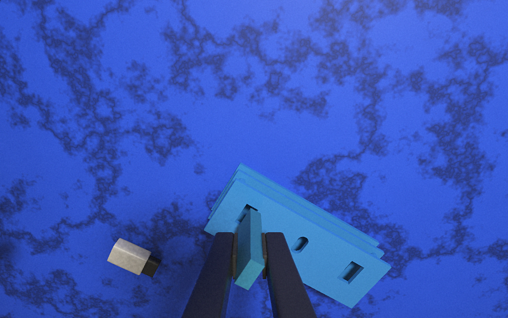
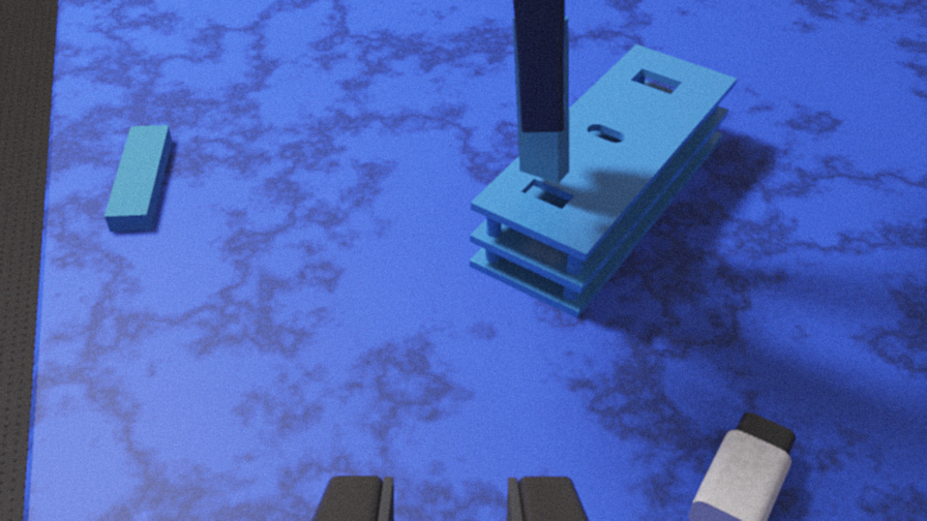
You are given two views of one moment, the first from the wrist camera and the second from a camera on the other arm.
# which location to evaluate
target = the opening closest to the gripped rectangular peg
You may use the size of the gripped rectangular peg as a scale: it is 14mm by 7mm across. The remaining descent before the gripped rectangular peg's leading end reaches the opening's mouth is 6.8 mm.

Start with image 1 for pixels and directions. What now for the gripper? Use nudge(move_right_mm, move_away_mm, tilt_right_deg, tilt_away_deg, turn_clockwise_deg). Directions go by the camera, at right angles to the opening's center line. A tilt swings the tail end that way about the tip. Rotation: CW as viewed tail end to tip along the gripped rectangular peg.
nudge(-2.3, 1.8, -3, 6, 0)

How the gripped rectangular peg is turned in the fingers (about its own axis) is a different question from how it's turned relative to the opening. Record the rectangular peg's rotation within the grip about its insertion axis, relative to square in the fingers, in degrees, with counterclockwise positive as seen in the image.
-30°

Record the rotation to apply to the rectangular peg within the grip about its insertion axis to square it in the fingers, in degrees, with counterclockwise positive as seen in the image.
+30°
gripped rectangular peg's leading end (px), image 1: [249, 220]
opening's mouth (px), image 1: [246, 216]
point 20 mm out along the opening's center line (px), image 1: [243, 235]
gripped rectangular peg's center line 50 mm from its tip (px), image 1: [249, 272]
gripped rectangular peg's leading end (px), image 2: [544, 171]
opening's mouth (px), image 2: [547, 193]
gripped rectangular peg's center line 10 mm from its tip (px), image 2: [543, 144]
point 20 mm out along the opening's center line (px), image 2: [552, 142]
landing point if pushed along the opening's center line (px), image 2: [543, 188]
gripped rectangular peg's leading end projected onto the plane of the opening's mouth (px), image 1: [250, 214]

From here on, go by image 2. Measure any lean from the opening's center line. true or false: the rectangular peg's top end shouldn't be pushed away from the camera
true
